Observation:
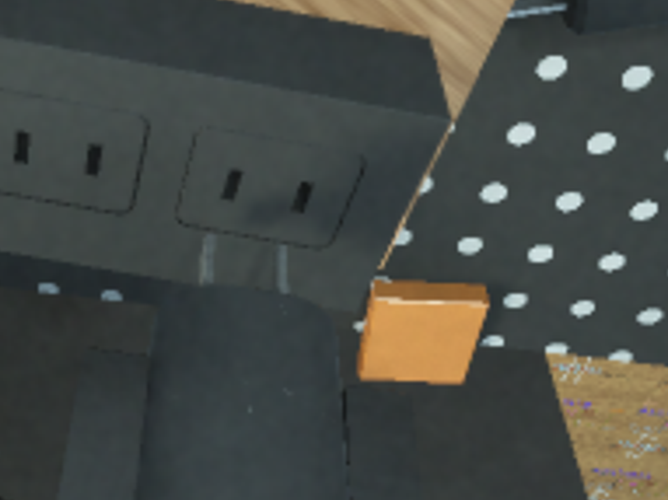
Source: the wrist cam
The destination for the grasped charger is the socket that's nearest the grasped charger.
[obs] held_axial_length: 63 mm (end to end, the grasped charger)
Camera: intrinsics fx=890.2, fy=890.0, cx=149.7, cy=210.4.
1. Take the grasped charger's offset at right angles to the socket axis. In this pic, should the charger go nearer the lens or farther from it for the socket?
Nearer
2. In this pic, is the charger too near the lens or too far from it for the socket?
Too far
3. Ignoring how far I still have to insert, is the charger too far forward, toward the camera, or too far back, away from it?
It's too far back.
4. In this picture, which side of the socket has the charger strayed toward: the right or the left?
It has strayed toward the left.
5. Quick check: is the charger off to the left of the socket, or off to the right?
It's off to the left.
